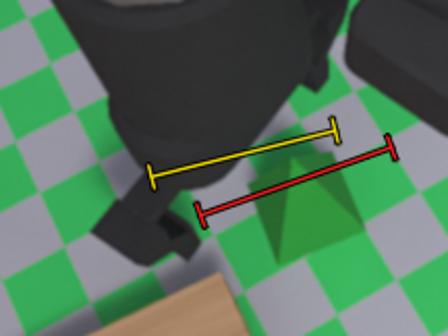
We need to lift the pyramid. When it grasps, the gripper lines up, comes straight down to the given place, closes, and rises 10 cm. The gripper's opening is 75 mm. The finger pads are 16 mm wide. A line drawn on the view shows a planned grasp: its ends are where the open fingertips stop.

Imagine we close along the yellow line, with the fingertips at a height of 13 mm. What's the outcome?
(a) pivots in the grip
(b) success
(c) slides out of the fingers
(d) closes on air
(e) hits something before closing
d
